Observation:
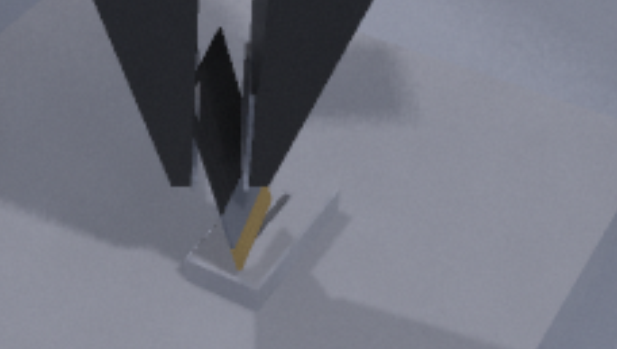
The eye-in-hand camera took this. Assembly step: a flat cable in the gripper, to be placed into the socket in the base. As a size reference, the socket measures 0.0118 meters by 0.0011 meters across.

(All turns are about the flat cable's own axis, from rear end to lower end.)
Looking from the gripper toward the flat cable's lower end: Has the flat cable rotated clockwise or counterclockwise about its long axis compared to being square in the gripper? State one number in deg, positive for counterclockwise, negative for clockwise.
-23
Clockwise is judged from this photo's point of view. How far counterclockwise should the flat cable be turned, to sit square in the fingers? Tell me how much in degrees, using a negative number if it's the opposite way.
23
